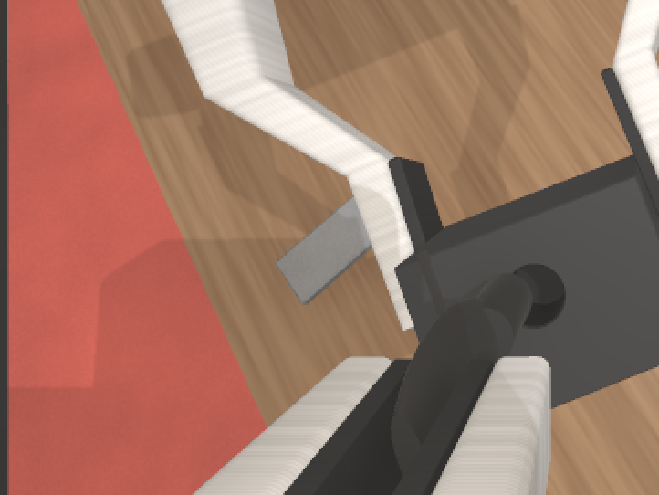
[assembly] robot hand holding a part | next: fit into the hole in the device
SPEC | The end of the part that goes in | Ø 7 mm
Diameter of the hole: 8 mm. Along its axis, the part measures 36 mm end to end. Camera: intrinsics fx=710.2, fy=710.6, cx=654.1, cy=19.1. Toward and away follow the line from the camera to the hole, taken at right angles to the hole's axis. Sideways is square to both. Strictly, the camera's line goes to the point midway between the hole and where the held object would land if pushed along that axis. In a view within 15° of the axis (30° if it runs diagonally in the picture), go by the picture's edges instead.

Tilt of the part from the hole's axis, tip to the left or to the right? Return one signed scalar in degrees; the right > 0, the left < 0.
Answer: 0

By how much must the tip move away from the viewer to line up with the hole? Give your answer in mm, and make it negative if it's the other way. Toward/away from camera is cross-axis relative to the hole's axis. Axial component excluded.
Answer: -2

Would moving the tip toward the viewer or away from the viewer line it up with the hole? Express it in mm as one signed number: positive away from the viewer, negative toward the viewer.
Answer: -2

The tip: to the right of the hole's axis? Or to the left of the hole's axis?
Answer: left

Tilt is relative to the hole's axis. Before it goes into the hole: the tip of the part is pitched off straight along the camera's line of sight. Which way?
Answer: Toward the lens

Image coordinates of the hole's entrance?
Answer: (533, 296)

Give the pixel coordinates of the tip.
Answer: (506, 298)

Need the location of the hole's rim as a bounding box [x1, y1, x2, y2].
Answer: [504, 265, 563, 327]

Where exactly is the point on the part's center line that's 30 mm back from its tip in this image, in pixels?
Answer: (434, 419)

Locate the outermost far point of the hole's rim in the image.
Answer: (519, 323)

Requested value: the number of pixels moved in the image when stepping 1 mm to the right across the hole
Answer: 7.5

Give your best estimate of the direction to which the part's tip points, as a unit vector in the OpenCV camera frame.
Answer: [0.01, 0.03, 1.00]

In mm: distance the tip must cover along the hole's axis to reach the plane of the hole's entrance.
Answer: 0 mm

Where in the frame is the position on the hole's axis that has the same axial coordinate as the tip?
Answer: (533, 297)

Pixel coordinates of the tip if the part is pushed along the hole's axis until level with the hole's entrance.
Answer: (507, 297)

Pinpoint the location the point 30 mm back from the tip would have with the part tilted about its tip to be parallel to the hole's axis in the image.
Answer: (446, 402)
